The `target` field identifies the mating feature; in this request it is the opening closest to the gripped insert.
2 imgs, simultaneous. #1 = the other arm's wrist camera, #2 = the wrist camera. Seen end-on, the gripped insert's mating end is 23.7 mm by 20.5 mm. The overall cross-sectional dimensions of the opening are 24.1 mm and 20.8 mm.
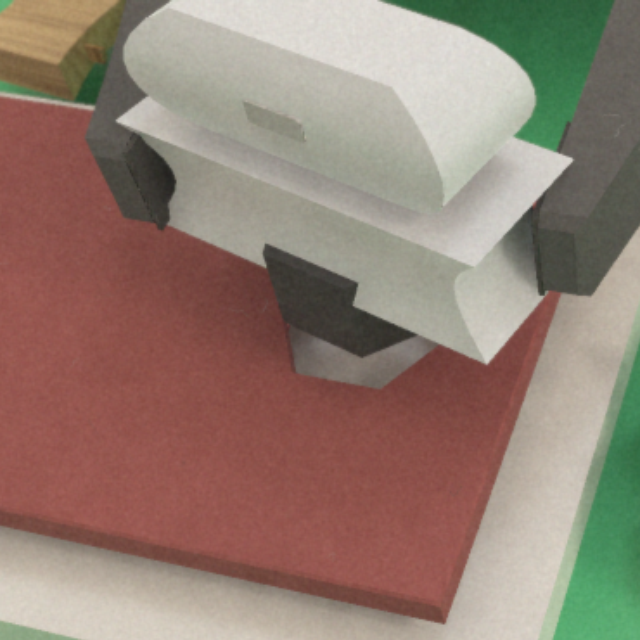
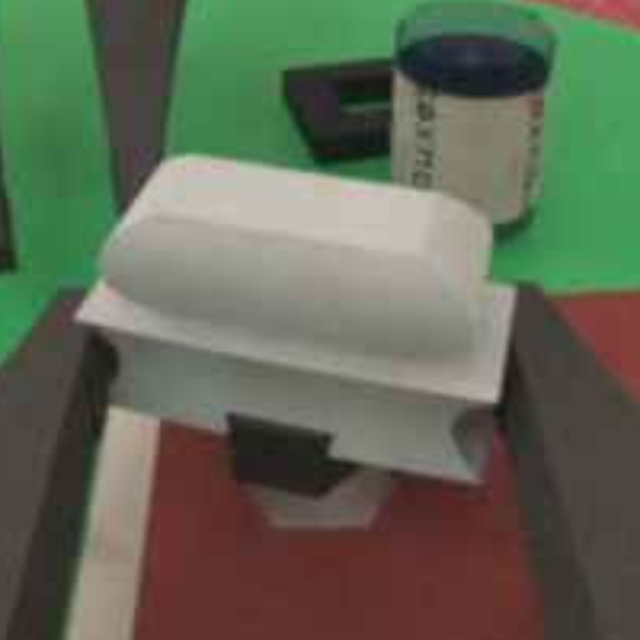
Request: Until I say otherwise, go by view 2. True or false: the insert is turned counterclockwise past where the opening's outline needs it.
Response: False
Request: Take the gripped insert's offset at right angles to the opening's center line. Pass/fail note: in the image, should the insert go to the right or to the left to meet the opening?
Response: To the right
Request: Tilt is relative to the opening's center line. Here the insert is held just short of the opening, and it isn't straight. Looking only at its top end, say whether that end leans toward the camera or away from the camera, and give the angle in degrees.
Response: Toward the camera, 3°
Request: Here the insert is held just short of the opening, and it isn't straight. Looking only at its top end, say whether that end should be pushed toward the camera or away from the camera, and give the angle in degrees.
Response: Away from the camera, 3°
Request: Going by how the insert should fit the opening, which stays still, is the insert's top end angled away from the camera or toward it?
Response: The top end is angled 3 degrees toward the camera.
